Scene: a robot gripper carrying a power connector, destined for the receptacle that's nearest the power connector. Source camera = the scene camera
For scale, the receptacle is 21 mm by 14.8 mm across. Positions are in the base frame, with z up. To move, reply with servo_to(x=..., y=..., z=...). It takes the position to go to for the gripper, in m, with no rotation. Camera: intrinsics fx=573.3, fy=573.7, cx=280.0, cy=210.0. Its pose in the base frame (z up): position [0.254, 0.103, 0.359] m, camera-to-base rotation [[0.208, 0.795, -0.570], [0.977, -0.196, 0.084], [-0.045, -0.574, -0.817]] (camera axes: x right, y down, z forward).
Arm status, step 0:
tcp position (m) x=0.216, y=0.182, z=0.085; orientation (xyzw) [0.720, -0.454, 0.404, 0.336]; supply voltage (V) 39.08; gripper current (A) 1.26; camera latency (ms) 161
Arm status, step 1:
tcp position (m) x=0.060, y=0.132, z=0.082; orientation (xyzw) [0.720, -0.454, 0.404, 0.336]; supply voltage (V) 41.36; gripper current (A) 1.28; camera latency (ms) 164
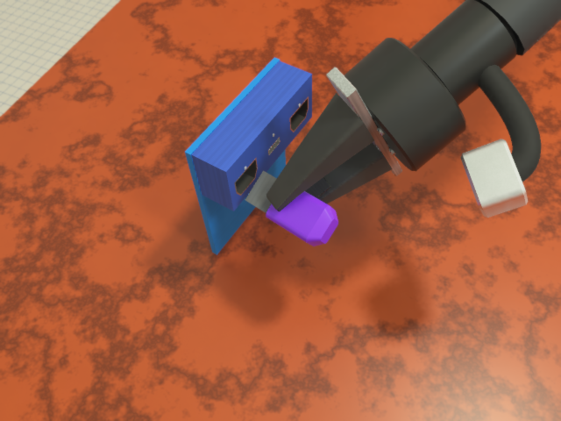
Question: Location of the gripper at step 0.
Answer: x=0.216, y=0.182, z=0.085
